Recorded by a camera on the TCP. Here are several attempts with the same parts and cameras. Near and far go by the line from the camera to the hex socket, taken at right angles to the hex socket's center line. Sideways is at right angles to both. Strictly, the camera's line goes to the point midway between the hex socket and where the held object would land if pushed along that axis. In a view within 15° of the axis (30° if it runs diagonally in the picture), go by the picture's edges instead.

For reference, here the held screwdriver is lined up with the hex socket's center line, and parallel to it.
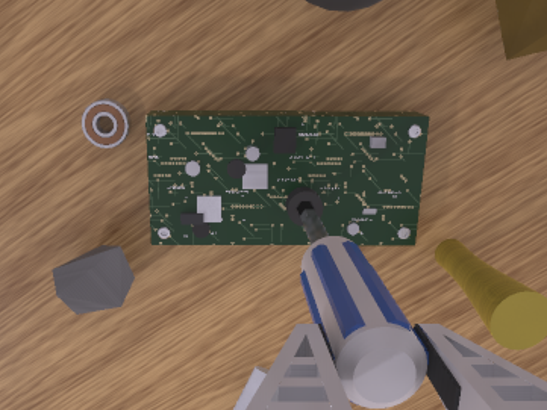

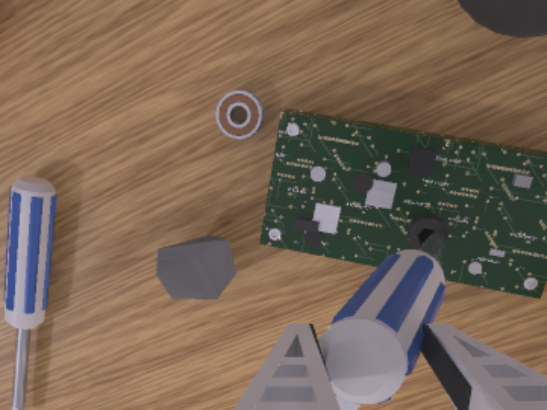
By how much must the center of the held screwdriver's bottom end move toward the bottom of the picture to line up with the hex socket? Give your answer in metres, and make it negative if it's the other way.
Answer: -0.0006
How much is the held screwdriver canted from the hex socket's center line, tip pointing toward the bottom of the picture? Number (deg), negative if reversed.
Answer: 2
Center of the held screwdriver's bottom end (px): (437, 239)
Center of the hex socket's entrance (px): (427, 237)
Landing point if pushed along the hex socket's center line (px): (436, 239)

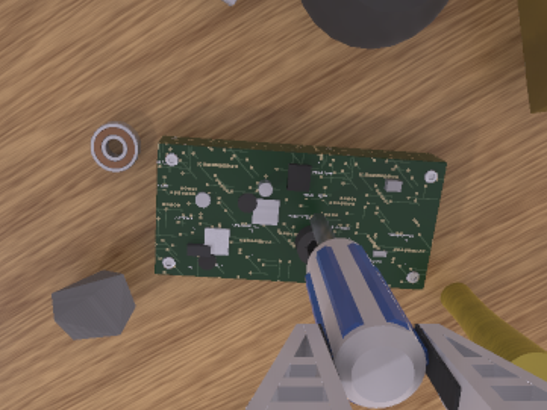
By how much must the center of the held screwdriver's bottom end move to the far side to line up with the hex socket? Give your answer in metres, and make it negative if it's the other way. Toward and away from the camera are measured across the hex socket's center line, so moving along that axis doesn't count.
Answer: 0.0098
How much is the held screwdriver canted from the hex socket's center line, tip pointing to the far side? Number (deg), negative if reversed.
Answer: 2
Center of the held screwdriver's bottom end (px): (318, 220)
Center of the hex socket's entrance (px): (315, 248)
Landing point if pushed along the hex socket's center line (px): (317, 220)

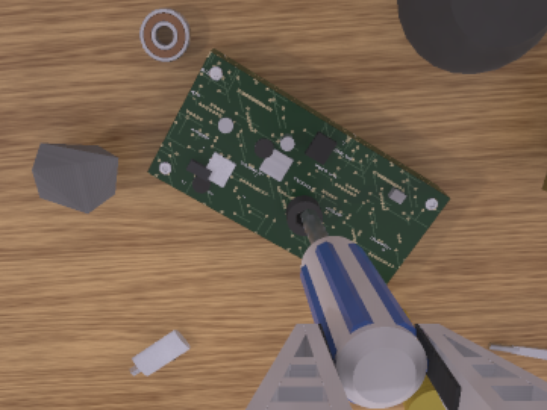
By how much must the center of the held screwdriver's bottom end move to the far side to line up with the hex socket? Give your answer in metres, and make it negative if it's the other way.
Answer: 0.0037
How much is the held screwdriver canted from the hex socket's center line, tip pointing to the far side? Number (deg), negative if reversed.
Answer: 2
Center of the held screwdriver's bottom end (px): (308, 216)
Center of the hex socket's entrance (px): (304, 218)
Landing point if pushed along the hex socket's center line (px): (306, 209)

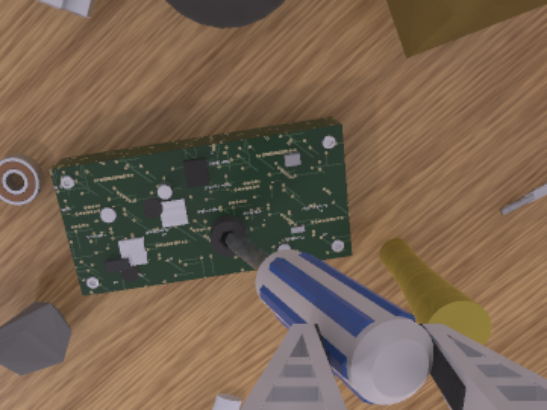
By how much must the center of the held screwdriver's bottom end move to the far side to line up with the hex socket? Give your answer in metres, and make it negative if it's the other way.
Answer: 0.0005
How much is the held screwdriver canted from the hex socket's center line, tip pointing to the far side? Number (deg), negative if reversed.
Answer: 5
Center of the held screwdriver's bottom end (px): (233, 239)
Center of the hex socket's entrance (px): (228, 239)
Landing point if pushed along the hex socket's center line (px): (233, 237)

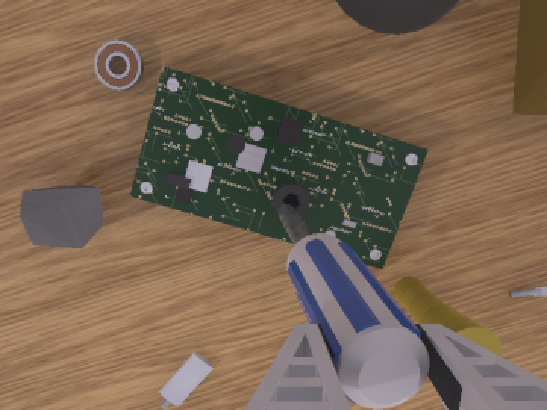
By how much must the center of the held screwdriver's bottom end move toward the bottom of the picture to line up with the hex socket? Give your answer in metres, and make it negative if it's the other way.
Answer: -0.0012
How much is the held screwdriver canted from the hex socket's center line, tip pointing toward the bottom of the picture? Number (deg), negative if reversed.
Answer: -4
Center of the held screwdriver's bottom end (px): (285, 211)
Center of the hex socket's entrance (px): (291, 202)
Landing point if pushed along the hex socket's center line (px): (282, 205)

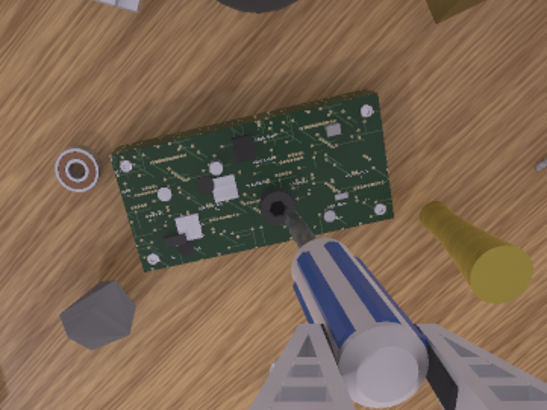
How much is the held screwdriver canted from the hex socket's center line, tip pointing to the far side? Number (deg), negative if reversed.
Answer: 1
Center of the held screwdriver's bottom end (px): (293, 219)
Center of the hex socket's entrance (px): (277, 208)
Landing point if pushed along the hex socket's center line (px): (288, 206)
